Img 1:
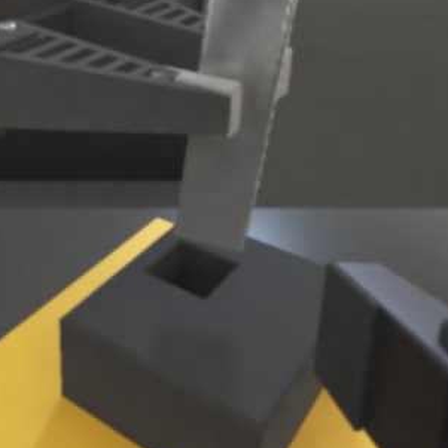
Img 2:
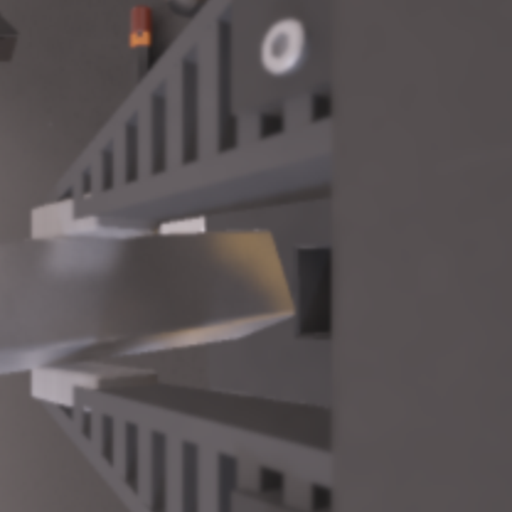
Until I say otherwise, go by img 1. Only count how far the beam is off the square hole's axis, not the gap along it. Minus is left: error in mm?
5.3 mm

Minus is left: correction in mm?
-5.3 mm

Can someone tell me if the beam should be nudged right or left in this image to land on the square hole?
It should be nudged left.

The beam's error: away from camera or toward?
Toward the camera.

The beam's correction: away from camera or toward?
Away from the camera.

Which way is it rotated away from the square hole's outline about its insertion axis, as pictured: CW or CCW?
CCW

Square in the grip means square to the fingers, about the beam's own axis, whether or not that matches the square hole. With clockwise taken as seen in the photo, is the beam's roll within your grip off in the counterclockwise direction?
Yes

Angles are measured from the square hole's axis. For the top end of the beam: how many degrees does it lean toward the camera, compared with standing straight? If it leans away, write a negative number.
-2°

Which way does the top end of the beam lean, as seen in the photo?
Right

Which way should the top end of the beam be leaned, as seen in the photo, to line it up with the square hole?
Left
